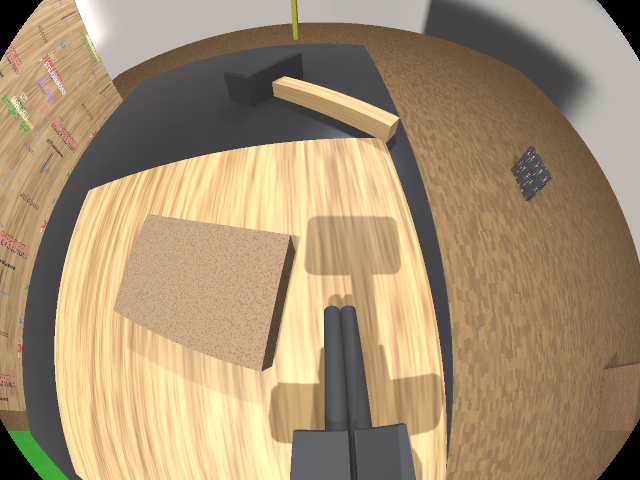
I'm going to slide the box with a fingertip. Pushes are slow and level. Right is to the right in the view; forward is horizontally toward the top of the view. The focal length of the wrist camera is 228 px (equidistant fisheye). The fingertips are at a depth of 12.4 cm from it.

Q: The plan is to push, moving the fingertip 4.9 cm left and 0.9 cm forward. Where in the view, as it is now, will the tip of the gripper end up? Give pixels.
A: (255, 296)

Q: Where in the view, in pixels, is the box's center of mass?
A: (195, 284)

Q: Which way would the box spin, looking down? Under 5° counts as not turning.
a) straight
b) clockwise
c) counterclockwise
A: a

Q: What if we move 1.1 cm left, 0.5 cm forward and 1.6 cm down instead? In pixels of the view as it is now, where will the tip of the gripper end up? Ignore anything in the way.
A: (320, 307)

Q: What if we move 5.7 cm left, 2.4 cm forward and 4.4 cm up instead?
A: (217, 242)

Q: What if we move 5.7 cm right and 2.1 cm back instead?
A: (434, 340)
